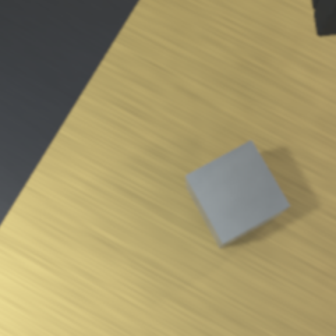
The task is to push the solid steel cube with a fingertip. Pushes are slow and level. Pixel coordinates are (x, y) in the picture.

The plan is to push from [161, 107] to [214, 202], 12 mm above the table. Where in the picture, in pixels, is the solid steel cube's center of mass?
[235, 196]

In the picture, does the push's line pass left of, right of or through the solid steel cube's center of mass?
Left of it

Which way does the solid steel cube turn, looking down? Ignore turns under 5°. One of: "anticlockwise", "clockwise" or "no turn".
anticlockwise
